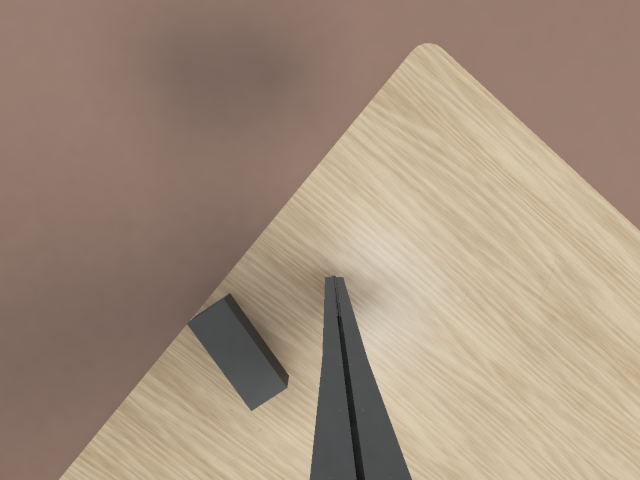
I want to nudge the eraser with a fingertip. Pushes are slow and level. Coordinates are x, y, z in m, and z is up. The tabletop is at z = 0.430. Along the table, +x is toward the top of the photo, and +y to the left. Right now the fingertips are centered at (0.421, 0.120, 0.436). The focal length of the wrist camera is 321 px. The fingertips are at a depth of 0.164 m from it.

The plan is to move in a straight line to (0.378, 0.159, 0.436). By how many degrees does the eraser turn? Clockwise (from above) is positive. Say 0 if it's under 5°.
32

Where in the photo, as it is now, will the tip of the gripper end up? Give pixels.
(256, 370)

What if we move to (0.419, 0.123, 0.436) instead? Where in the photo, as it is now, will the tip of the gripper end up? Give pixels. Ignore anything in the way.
(328, 292)

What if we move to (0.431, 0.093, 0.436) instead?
(385, 269)

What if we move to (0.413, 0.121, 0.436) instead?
(331, 304)
